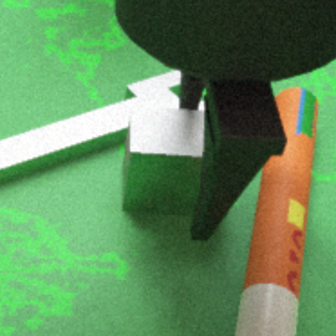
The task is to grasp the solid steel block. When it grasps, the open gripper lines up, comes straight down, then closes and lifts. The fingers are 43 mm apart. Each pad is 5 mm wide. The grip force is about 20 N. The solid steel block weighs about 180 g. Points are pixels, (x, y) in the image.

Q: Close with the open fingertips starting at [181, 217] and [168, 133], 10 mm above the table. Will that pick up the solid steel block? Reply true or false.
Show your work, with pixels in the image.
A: Way in: clear.
The fingers overlap it by 18 mm from their tips.
Width at the pads: 23 mm
Once gripped, the pads press on it head-on.
Weight: about 180 g
Center of mass: [178, 162], 1 mm horizontally from the middle of where it's gripped
The pads can hold that.
Answer: true
